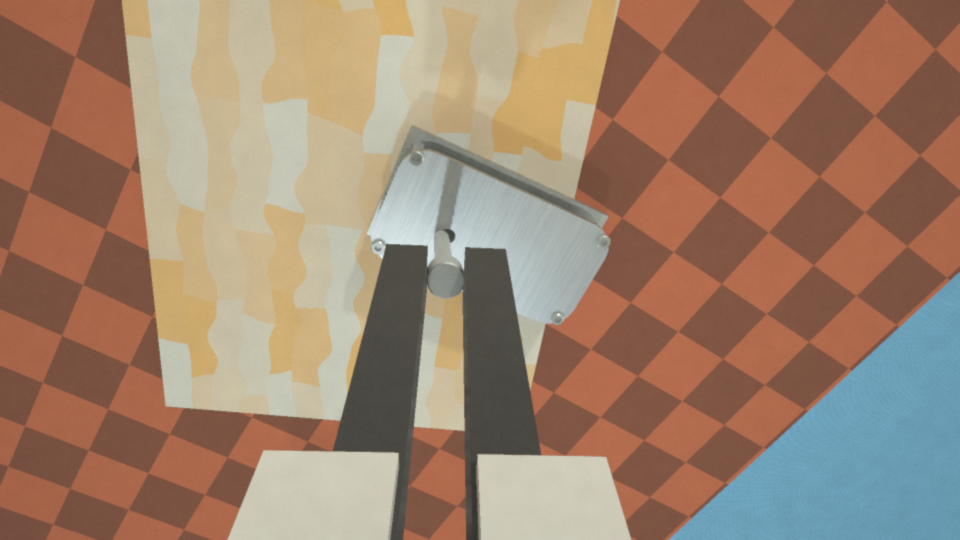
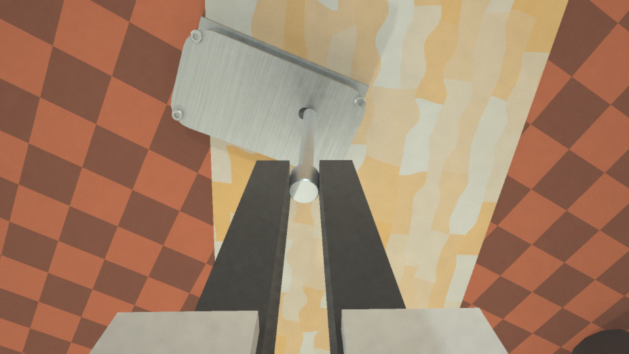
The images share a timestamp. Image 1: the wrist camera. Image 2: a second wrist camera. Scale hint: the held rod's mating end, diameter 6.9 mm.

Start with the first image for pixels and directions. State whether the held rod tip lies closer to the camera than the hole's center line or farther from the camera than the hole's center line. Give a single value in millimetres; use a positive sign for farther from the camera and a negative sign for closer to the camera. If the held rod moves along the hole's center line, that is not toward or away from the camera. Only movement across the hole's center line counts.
0.2
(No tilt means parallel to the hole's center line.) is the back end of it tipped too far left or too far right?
right
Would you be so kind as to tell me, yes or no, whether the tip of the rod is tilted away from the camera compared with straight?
Yes
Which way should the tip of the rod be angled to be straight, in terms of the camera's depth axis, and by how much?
Toward the camera, 10°
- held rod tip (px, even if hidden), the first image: (441,237)
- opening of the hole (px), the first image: (447,236)
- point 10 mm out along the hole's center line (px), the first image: (447,244)
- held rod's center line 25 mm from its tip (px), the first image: (442,249)
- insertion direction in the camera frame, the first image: [-0.05, -0.42, 0.91]
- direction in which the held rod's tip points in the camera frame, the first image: [-0.09, -0.25, 0.96]
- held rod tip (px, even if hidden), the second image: (309,113)
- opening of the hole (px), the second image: (304,113)
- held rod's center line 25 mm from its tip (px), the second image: (308,135)
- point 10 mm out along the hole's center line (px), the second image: (304,118)
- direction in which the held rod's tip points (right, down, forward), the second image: [0.02, -0.58, 0.81]
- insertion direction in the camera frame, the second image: [-0.01, -0.43, 0.90]
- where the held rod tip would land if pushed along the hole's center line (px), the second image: (309,113)
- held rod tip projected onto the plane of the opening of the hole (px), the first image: (441,236)
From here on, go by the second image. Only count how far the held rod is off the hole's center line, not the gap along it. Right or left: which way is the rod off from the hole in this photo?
It's off to the right.
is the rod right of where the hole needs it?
yes
